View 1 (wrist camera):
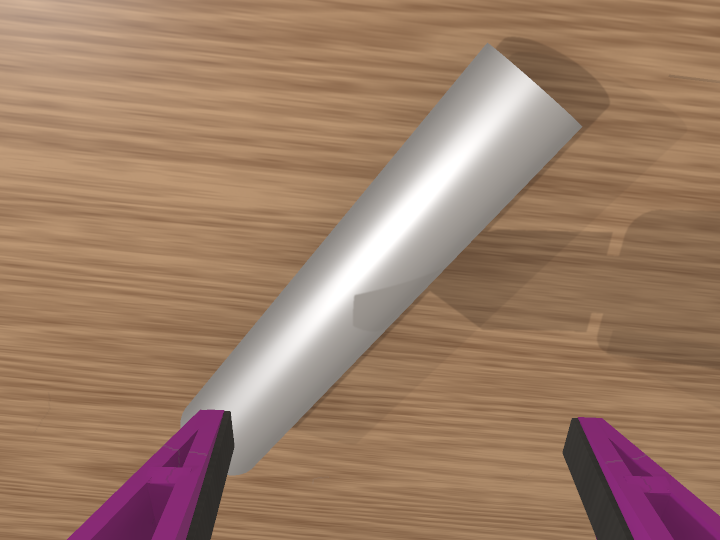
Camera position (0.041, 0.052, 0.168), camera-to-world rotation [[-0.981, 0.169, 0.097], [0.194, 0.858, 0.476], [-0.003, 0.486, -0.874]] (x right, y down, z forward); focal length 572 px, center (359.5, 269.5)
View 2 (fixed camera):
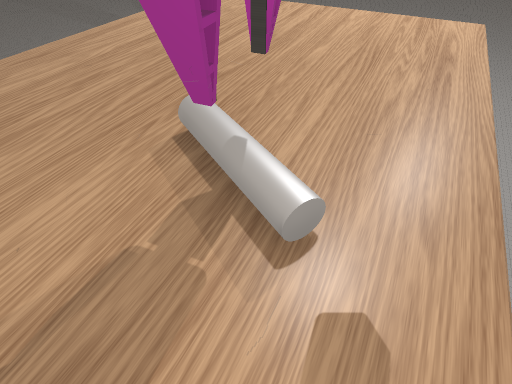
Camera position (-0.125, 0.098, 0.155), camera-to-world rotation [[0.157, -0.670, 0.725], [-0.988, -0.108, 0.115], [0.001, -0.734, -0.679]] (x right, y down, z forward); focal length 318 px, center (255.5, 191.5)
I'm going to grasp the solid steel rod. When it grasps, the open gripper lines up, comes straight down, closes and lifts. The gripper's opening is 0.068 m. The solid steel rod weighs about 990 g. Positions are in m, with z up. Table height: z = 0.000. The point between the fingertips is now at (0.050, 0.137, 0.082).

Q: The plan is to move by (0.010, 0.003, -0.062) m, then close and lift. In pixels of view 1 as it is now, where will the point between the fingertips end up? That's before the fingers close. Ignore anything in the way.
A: (355, 293)

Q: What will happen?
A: It slips out of the fingers as they lift.
